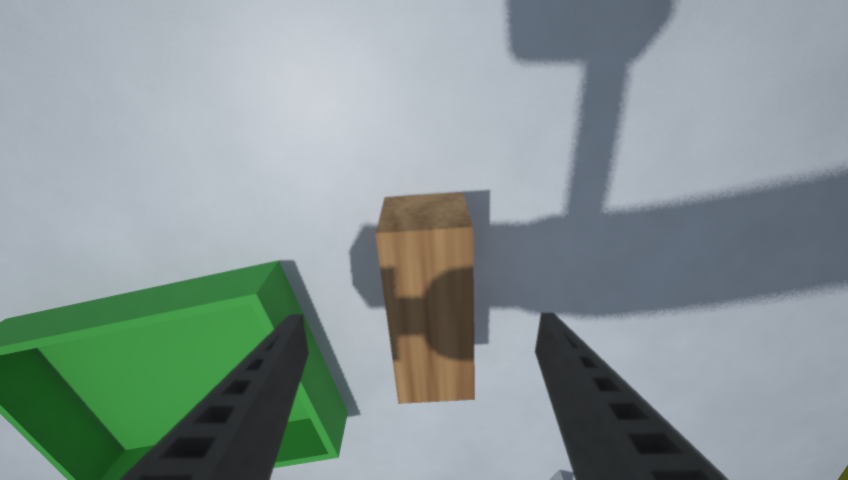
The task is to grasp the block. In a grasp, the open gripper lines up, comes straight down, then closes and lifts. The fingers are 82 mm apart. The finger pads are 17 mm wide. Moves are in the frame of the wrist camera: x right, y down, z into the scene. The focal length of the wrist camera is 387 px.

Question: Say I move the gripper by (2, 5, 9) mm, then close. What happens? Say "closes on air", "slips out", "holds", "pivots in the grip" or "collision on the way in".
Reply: closes on air

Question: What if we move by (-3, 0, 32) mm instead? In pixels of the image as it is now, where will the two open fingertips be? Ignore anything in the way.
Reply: (321, 316) and (509, 315)

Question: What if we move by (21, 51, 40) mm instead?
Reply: (378, 424) and (557, 423)

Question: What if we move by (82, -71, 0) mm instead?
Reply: (537, 132) and (768, 131)

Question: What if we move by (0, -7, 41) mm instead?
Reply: (332, 297) and (511, 296)

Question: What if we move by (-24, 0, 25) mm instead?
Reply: (266, 319) and (462, 318)

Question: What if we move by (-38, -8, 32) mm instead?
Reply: (241, 298) and (429, 297)

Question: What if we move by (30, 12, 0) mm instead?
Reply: (392, 366) and (623, 365)
